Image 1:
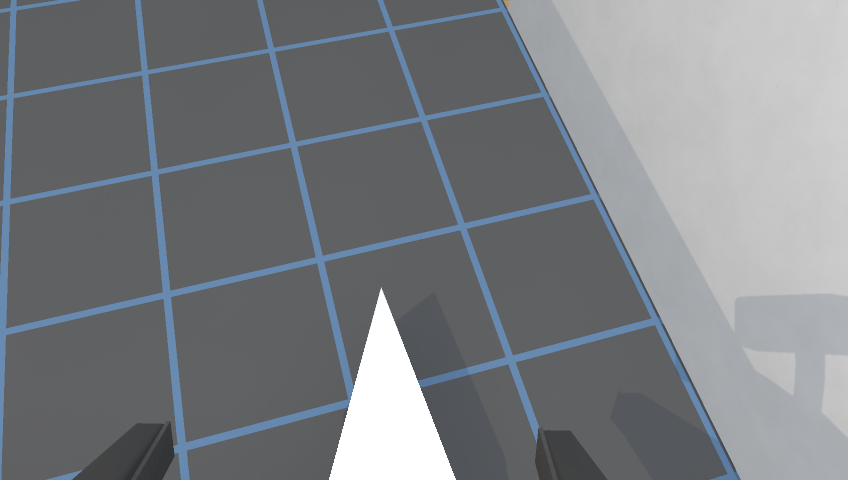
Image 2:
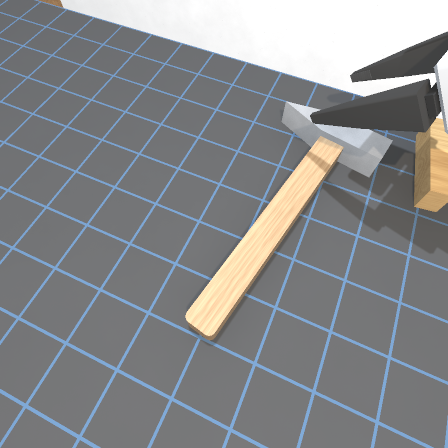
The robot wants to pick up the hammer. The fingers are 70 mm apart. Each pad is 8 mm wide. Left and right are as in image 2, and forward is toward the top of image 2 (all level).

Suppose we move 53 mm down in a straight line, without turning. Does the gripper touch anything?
Yes.
